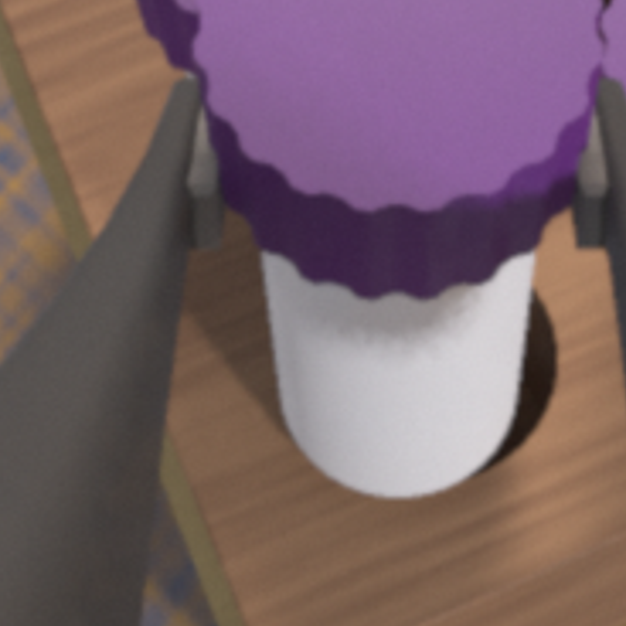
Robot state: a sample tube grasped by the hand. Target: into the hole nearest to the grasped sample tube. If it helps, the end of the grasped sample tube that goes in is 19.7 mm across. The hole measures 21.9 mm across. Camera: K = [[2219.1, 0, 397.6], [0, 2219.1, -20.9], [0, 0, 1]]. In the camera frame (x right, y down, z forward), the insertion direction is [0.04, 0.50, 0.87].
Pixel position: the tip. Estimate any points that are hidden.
(398, 385)
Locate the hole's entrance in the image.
(429, 357)
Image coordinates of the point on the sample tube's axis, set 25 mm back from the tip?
(398, 265)
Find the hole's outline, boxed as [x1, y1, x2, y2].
[301, 238, 558, 483]
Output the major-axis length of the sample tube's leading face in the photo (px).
212
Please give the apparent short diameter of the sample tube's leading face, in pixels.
200
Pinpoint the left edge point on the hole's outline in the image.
(301, 372)
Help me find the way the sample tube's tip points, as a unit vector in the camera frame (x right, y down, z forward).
[0.00, 0.51, 0.86]
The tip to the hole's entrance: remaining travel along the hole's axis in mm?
2 mm
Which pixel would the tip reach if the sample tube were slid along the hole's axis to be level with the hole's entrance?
(399, 392)
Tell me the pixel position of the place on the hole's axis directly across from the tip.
(428, 350)
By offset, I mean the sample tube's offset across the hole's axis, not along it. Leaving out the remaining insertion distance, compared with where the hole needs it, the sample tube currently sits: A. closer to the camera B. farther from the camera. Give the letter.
A
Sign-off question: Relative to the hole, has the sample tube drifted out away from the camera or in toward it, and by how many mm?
In toward the camera, 3 mm
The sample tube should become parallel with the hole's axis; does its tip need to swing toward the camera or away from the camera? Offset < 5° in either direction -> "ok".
ok
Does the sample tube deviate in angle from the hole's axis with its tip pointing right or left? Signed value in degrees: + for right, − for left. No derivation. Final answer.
-3
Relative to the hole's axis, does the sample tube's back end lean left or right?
right
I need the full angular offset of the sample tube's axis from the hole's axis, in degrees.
3
